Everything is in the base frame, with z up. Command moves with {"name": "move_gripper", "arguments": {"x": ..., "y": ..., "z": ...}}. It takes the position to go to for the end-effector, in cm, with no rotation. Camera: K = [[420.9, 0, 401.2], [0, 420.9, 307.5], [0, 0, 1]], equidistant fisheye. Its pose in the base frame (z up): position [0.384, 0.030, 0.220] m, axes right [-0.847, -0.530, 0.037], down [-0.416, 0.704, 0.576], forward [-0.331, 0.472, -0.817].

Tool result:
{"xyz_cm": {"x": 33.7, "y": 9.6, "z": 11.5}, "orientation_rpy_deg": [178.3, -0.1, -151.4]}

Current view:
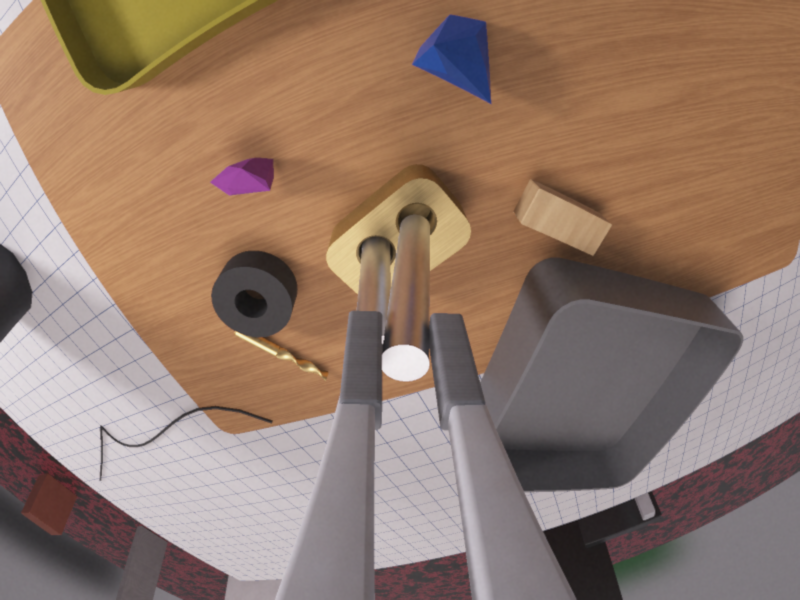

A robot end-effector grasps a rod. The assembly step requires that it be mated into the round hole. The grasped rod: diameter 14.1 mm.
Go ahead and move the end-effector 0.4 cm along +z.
{"name": "move_gripper", "arguments": {"x": 33.7, "y": 9.6, "z": 11.9}}
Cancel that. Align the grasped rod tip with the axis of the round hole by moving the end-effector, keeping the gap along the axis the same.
{"name": "move_gripper", "arguments": {"x": 33.7, "y": 9.5, "z": 11.5}}
